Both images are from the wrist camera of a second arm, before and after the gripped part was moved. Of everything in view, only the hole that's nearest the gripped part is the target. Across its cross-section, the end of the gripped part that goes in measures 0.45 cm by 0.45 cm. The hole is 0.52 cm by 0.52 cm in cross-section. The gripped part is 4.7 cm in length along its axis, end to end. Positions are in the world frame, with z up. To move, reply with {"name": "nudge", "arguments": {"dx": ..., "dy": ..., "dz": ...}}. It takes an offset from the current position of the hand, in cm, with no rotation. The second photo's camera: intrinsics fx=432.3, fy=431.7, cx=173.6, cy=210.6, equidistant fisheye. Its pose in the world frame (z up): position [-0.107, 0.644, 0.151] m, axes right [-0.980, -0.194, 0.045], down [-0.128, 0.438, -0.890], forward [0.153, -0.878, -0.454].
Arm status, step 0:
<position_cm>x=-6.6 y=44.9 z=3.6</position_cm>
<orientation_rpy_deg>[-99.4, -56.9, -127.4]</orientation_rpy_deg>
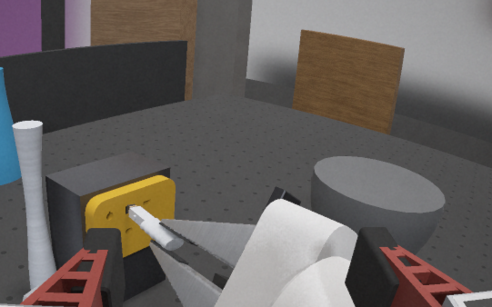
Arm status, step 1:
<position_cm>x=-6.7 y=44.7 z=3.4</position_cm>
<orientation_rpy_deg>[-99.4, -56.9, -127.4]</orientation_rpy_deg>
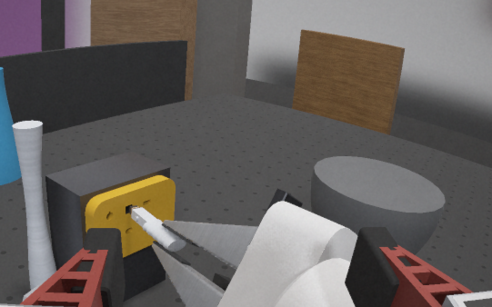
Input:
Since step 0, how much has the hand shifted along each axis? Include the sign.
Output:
x=-0.1 y=-0.2 z=-0.2

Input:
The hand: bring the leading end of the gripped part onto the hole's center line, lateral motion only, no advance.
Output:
{"name": "nudge", "arguments": {"dx": 0.0, "dy": 0.1, "dz": -0.1}}

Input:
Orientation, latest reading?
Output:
[-99.4, -56.9, -127.4]
